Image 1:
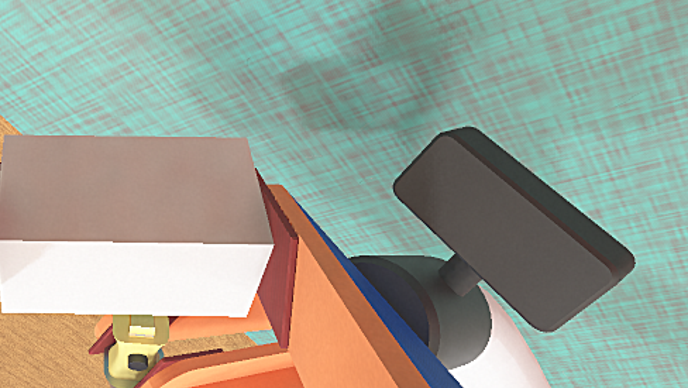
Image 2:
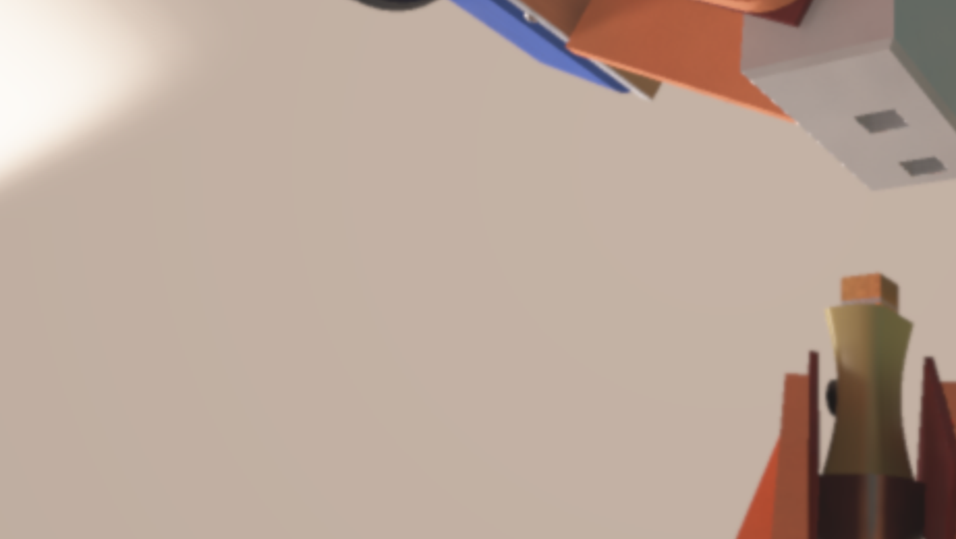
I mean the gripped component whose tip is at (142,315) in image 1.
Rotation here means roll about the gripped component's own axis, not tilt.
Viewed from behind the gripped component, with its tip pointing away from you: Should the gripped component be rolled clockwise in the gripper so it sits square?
yes
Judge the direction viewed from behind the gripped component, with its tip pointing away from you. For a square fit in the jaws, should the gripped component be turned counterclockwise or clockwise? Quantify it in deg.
30.6 degrees clockwise
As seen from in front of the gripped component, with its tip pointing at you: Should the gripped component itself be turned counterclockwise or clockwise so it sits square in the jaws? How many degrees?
30.6 degrees counterclockwise
